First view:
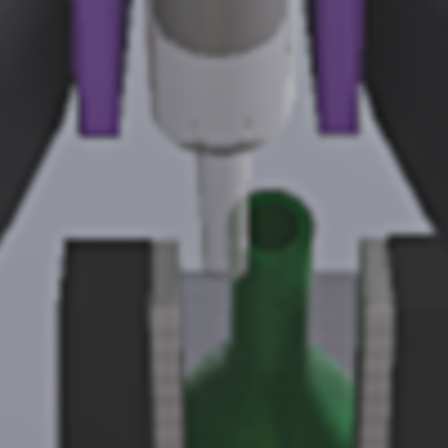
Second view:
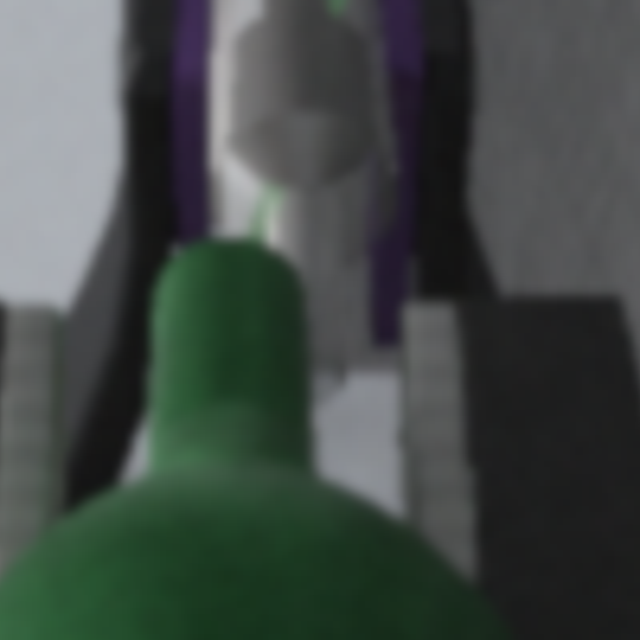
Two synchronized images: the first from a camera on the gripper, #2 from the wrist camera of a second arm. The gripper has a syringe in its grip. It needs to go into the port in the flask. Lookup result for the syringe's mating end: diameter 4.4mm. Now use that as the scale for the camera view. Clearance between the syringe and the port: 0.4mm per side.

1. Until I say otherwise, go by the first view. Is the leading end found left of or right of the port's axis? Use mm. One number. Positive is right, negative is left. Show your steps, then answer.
Leading end at (223,264), port at (271,225)
Gap along the axis ≈ 3.6 mm
Pushed straight in, it lands at (224,286)
Its miss has a component of 46.7 px left
Scale that way ≈ 11.44 px/mm
Offset = 46.7 / 11.44 = 4.1 mm
Final answer: -4.1

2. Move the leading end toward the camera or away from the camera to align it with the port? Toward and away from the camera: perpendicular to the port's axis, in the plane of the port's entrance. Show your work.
Leading end at (223,264), port at (271,225)
Gap along the axis ≈ 3.6 mm
Pushed straight in, it lands at (224,286)
Its miss has a component of 61.3 px toward the camera
Scale that way ≈ 10.21 px/mm
Offset = 61.3 / 10.21 = 6.0 mm
Final answer: Away

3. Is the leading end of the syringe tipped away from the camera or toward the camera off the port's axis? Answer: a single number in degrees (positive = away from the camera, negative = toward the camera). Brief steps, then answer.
Leading end at (223,264)
30 mm back along its center line: (219,22)
If it were straight, that would be at (221,50)
The difference has a component of 29.3 px away from the camera
At about 10.85 px/mm, that's 29.3 / 10.85 = 2.7 mm
Its rear end leans asin(2.7 / 30) = 5° that way, so its leading end points toward the camera
Final answer: -5
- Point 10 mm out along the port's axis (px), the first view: (272,161)
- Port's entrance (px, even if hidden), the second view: (231,305)
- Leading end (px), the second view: (311,378)
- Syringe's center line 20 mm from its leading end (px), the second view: (304,205)
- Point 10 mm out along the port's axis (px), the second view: (231,230)
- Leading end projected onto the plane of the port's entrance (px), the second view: (313,407)
